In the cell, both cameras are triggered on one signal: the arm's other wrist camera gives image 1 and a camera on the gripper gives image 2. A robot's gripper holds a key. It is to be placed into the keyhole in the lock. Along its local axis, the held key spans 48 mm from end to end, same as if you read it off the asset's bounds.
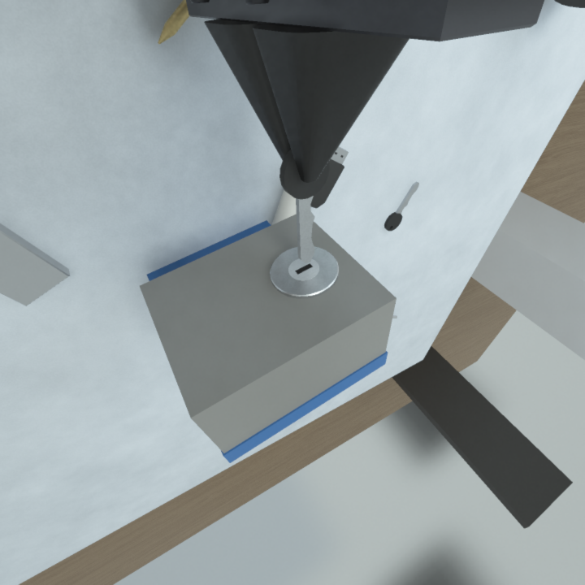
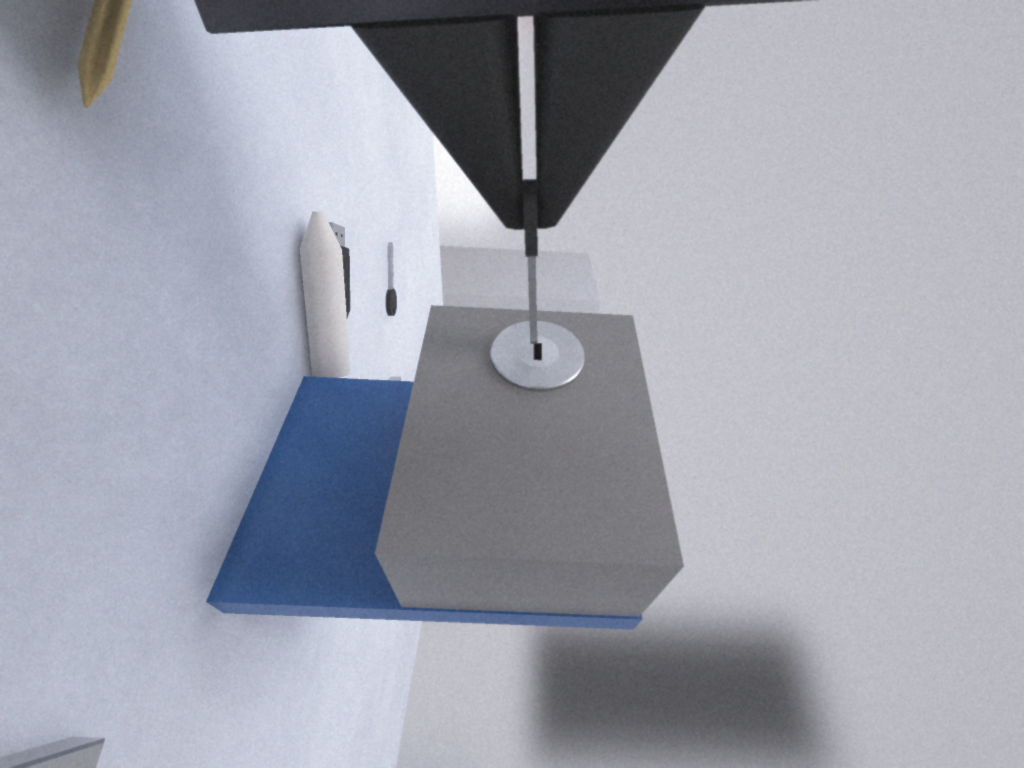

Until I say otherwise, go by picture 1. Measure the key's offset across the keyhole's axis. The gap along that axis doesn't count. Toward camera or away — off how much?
2 mm away from the camera.

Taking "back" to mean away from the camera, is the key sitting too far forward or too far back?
too far back

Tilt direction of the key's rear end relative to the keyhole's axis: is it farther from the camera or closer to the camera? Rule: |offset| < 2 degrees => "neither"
farther

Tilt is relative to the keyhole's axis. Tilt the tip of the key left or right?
Right

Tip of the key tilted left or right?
Left
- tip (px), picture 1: (306, 261)
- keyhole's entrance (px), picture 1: (303, 268)
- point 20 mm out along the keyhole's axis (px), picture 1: (299, 232)
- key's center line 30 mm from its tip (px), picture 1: (305, 195)
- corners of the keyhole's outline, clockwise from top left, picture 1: (294, 270), (309, 263), (313, 266), (297, 274)
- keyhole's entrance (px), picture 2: (537, 351)
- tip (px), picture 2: (533, 341)
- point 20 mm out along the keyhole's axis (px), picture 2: (543, 300)
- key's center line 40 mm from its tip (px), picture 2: (530, 214)
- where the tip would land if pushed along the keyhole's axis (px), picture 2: (533, 345)
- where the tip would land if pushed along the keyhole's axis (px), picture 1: (307, 264)

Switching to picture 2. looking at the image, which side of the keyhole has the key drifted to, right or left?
left

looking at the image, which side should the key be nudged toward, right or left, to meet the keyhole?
right
